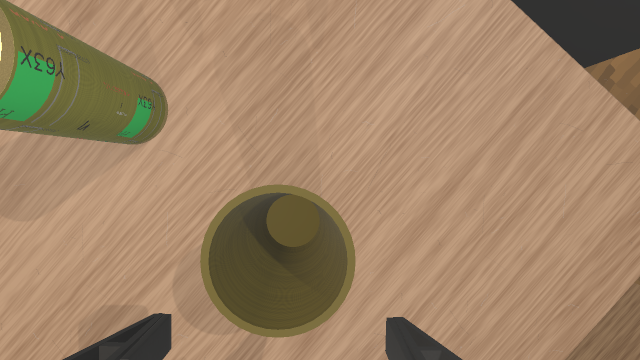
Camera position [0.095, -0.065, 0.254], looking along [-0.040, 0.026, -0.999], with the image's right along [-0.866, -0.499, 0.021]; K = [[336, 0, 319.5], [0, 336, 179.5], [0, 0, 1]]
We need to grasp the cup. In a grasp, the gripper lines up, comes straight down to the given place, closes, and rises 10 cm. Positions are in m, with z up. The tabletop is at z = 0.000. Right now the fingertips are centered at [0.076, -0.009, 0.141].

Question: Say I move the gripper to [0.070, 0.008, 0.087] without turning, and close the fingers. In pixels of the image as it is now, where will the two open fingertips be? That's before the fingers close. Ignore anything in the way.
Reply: [211, 314] and [356, 317]

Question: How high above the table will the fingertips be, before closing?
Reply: 0.087 m

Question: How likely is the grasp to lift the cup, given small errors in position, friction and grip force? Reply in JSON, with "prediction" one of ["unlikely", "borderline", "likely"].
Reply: {"prediction": "unlikely"}
